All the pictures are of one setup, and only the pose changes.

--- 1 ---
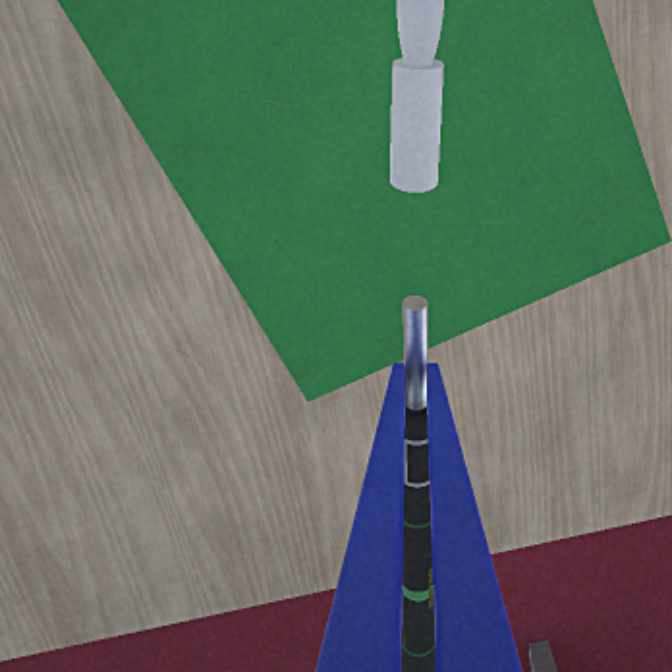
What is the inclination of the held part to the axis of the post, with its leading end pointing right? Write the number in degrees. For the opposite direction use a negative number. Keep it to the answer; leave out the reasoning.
-3
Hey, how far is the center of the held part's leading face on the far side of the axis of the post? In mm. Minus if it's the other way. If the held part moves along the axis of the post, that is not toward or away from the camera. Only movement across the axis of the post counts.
-2
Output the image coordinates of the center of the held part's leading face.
[413, 182]
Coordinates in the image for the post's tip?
[415, 302]
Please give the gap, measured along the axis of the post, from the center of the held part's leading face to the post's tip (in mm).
30

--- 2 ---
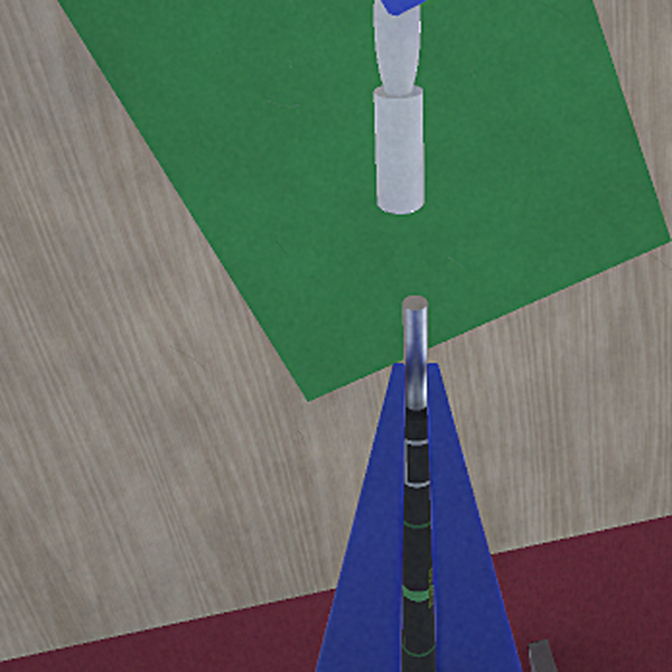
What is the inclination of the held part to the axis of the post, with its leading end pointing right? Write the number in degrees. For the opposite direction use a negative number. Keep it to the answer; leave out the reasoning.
0
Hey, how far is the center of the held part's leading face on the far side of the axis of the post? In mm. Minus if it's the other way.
1
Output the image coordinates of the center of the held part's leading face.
[400, 203]
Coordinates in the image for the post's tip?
[415, 302]
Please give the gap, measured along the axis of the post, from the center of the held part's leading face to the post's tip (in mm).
23

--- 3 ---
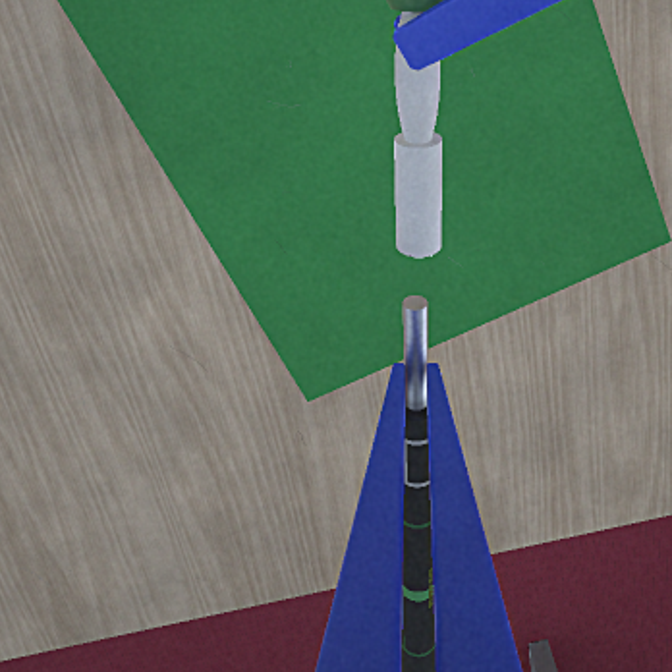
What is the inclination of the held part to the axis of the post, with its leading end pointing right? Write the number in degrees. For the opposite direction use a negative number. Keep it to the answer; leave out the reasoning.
0
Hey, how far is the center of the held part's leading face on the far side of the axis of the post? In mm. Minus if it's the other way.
1
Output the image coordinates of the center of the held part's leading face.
[418, 246]
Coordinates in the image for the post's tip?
[415, 302]
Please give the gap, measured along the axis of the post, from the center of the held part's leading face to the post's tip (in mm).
13

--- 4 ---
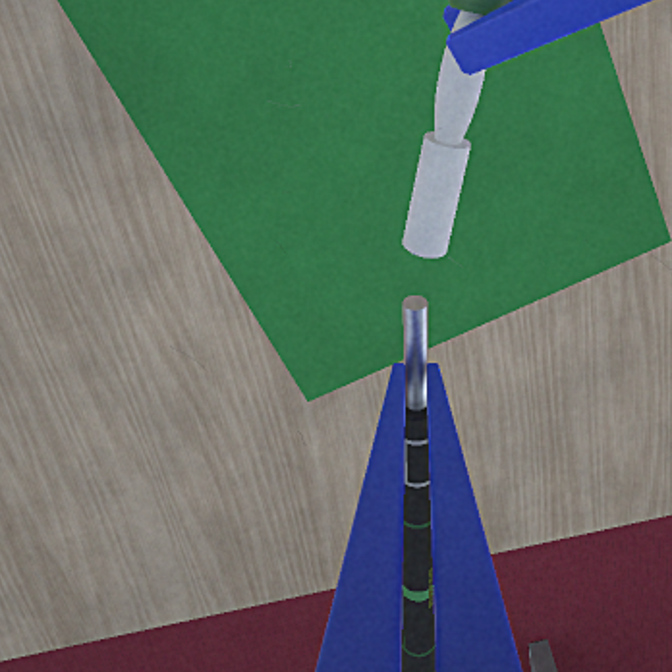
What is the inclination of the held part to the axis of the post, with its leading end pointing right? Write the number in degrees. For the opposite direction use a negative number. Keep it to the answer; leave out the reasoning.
-11
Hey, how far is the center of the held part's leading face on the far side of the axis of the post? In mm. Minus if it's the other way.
2
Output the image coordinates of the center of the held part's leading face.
[424, 247]
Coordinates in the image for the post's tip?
[415, 302]
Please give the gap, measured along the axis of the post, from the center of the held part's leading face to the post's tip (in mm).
13
